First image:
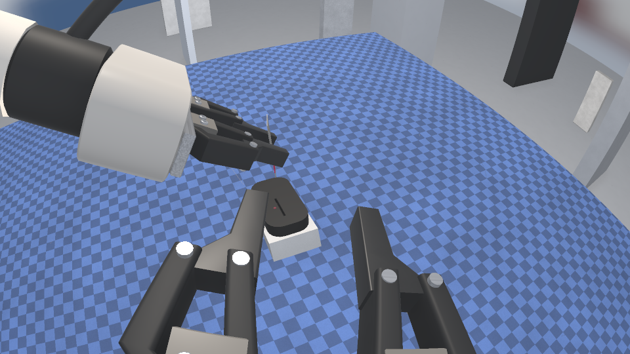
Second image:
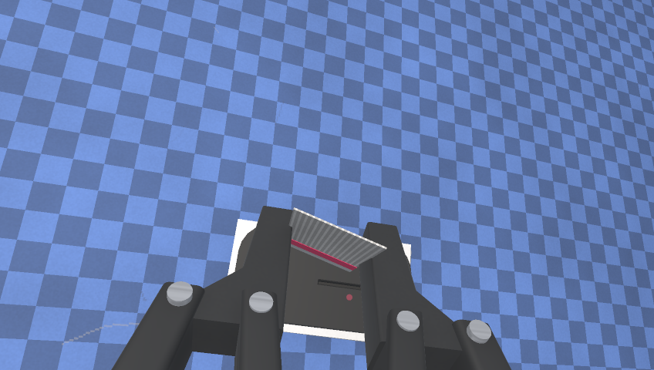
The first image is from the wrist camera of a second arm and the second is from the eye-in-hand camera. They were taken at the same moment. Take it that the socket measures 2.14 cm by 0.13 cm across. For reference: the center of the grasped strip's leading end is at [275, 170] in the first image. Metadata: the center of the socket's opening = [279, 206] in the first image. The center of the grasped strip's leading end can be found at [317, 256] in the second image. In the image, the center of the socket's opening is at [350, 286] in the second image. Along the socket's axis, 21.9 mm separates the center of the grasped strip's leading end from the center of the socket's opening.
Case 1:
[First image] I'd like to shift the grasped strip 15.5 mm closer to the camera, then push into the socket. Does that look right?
Not yet. Turn the grasped strip 16 deg counterclockwise, as seen from its back end. Then make that move, and guide it straight in.
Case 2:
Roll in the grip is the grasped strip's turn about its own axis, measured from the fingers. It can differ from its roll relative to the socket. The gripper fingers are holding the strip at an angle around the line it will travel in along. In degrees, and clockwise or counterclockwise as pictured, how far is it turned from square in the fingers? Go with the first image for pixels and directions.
16 degrees, clockwise
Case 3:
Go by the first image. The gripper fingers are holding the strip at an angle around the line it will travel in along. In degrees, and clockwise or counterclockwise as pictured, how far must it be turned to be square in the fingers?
16 degrees, counterclockwise
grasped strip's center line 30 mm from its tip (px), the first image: [269, 132]
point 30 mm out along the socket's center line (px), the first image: [275, 172]
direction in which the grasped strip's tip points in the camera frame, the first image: [0.09, 0.83, 0.54]
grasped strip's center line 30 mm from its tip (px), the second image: [333, 237]
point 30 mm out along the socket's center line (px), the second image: [373, 273]
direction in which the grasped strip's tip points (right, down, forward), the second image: [-0.14, 0.30, 0.94]
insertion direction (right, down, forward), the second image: [-0.17, 0.32, 0.93]
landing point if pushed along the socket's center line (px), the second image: [307, 268]
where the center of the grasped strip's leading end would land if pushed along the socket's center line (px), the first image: [278, 194]
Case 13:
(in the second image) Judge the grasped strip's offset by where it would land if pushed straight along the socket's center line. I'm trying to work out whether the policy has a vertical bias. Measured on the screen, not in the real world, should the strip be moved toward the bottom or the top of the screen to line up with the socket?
Bottom
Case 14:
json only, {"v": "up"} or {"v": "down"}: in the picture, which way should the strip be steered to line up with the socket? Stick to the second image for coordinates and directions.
{"v": "down"}
